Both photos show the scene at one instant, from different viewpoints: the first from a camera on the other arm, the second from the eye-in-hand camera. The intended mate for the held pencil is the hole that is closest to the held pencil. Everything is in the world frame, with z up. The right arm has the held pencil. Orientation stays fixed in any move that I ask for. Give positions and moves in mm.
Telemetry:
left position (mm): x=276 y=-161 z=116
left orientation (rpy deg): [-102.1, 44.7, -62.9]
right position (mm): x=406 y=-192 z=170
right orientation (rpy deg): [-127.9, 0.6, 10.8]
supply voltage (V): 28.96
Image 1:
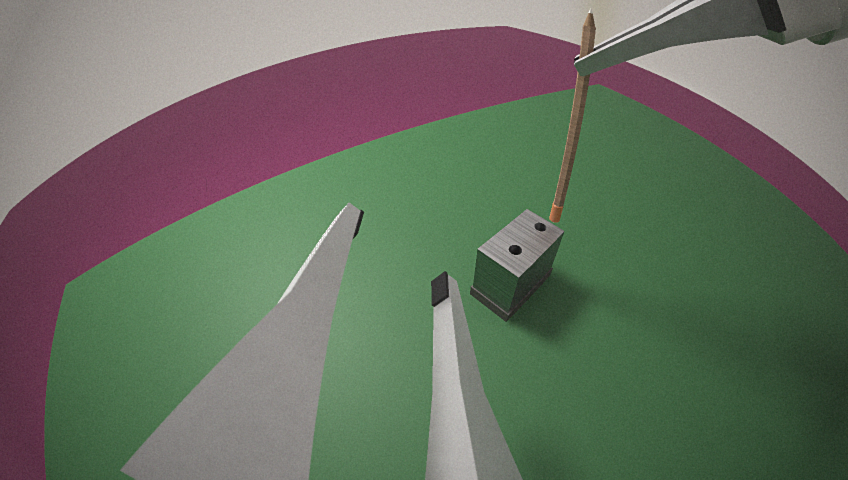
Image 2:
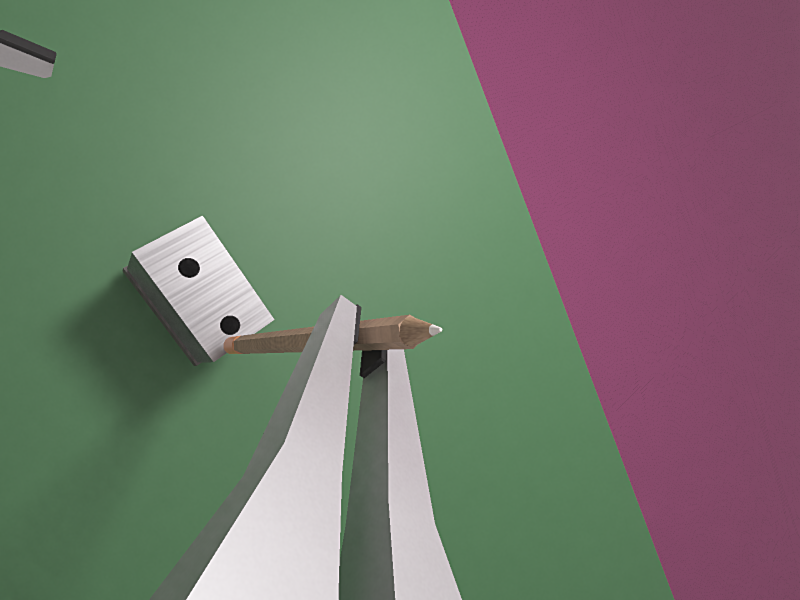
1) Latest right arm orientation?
[-127.9, 0.6, 10.8]

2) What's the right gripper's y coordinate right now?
-192 mm
